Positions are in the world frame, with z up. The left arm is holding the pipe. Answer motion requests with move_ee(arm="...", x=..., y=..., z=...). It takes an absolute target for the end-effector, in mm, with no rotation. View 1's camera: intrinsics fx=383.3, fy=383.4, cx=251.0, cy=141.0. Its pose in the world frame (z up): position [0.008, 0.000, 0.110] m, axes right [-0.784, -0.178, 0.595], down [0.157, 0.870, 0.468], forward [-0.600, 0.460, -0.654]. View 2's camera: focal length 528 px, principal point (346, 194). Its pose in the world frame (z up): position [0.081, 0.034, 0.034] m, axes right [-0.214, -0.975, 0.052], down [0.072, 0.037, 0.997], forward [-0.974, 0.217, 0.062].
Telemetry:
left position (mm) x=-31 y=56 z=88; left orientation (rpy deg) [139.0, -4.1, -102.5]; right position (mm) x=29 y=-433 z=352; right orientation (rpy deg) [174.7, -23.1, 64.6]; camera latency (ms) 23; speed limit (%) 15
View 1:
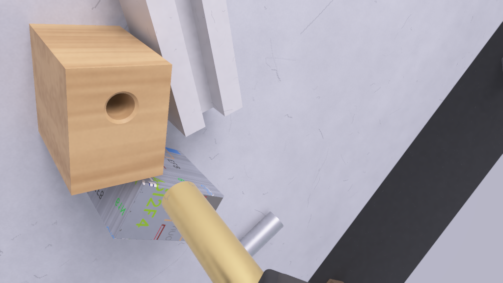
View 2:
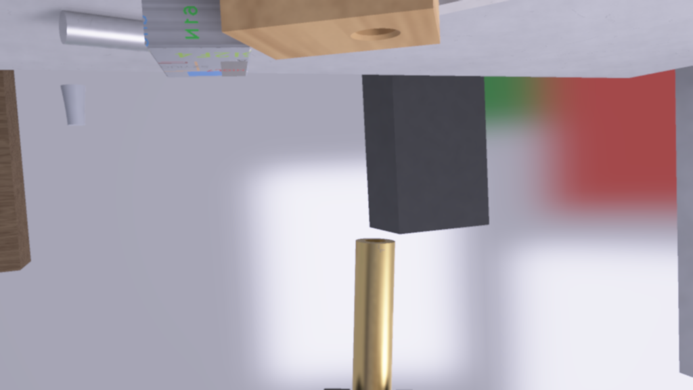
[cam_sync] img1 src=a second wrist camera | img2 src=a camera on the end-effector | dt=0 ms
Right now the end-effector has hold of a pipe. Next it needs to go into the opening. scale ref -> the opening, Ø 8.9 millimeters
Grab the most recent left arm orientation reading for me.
[139.0, -4.1, -102.5]
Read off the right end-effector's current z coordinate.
352
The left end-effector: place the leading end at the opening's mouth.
move_ee(arm="left", x=-34, y=54, z=44)
